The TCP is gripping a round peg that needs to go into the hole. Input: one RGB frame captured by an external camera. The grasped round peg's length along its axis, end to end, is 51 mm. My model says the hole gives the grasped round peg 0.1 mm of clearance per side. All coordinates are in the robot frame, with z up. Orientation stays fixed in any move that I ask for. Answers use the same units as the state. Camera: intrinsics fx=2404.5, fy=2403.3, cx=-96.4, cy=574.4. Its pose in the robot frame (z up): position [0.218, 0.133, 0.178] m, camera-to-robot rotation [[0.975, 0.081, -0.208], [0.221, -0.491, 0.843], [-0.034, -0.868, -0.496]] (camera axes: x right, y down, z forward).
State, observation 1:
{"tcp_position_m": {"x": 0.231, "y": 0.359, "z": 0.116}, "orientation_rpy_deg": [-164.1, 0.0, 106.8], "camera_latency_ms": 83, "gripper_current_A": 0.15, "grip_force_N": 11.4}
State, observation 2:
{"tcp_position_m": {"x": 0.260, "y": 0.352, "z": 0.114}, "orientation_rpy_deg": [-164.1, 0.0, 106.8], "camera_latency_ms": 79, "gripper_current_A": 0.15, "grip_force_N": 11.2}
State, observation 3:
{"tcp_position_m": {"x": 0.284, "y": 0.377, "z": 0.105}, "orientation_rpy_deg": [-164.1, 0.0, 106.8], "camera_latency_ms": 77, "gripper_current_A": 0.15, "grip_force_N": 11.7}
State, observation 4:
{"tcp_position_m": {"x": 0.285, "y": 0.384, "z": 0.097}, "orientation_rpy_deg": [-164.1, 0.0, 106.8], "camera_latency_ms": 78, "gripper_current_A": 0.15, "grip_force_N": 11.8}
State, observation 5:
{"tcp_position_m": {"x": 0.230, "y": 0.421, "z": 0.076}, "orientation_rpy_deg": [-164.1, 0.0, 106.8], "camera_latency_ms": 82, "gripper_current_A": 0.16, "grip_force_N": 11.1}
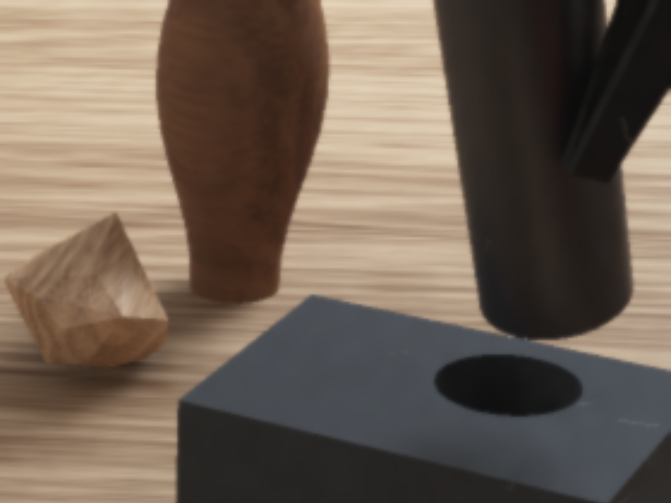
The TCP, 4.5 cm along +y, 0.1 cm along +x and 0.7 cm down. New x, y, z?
{"x": 0.231, "y": 0.466, "z": 0.069}
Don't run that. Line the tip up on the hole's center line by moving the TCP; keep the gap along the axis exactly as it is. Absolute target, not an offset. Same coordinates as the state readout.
{"x": 0.225, "y": 0.428, "z": 0.076}
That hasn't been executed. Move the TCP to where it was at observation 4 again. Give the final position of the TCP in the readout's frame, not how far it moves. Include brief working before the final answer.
Now at {"x": 0.230, "y": 0.421, "z": 0.076}
Move by {"x": 0.055, "y": -0.037, "z": 0.021}
x: 0.230 + 0.055 = 0.285
y: 0.421 - 0.037 = 0.384
z: 0.076 + 0.021 = 0.097
Answer: {"x": 0.285, "y": 0.384, "z": 0.097}
